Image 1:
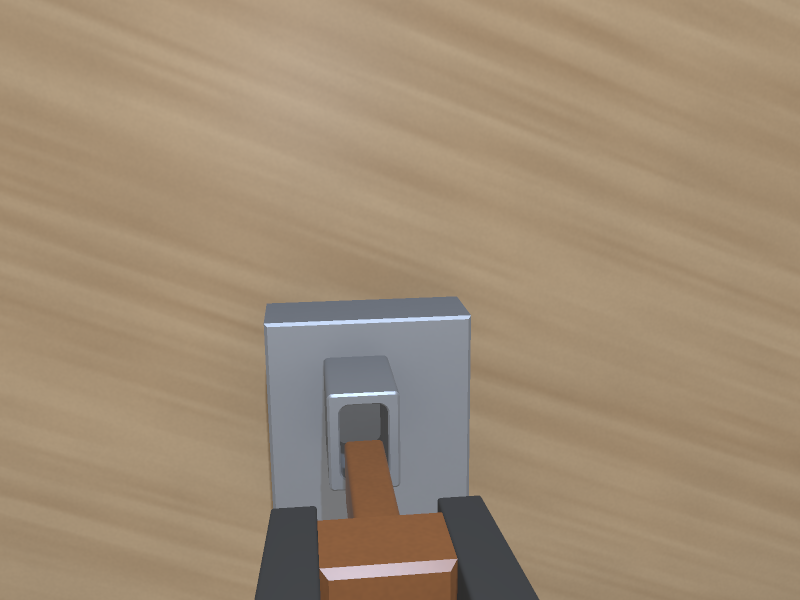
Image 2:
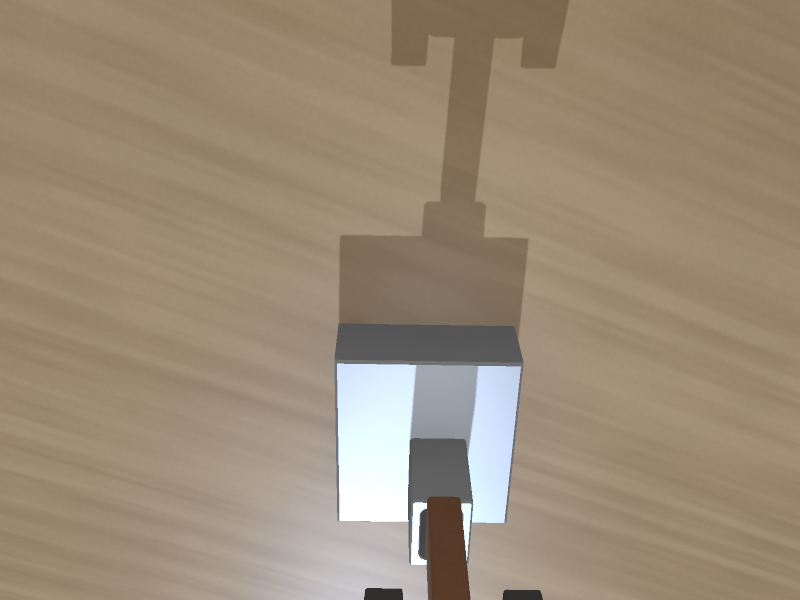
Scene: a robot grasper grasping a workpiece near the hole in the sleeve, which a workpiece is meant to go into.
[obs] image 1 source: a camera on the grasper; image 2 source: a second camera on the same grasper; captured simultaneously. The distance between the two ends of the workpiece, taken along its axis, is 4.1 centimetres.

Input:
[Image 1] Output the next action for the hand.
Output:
Move the workpiece 0.9 mm right and 4.9 mm closer to the camera. Then guide it straight in.
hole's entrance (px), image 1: (364, 442)
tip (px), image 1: (364, 473)
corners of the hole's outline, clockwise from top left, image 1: (339, 406), (387, 403), (388, 477), (341, 480)
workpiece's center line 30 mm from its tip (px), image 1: (381, 574)
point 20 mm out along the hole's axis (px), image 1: (374, 500)
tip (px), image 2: (442, 519)
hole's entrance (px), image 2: (440, 534)
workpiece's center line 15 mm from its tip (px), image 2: (447, 579)
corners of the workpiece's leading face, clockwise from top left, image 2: (427, 496), (461, 496), (457, 542), (425, 541)
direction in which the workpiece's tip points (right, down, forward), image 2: [0.00, -0.48, 0.88]
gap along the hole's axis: 1.1 mm
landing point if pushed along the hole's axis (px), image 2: (442, 515)
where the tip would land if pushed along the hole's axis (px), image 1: (363, 470)
